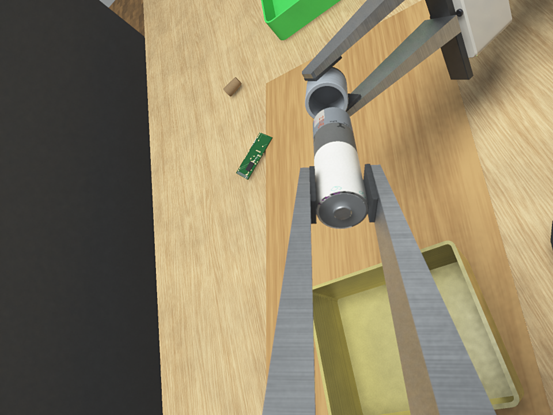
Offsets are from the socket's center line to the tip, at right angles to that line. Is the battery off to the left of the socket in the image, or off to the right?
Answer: It's off to the right.
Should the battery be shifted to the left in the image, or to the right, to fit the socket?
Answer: It should be shifted to the left.
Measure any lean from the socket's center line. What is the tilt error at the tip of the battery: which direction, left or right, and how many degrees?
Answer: Left, 3°
